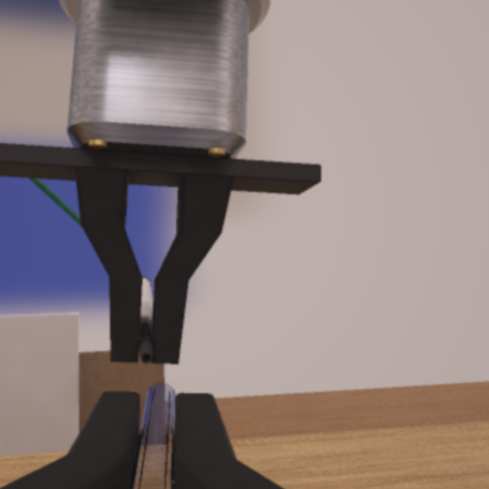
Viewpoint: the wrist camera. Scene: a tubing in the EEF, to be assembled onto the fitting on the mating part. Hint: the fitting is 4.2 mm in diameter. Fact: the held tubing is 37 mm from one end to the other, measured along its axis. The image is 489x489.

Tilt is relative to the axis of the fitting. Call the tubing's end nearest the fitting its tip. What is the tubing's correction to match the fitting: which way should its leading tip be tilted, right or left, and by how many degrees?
Left, 5 degrees
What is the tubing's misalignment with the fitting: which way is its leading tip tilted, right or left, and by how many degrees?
Right, 5 degrees
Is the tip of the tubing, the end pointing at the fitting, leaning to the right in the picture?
Yes
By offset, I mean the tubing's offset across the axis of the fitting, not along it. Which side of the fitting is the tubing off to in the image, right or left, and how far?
Right, 3 mm
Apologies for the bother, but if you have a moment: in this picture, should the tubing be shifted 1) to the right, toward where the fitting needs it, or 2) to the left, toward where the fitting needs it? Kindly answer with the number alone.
2
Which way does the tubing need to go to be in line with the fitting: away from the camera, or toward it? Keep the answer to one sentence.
It needs to go toward the camera.
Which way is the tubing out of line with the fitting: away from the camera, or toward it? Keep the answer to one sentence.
It is out of line away from the camera.
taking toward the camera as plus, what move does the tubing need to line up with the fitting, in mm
+4 mm
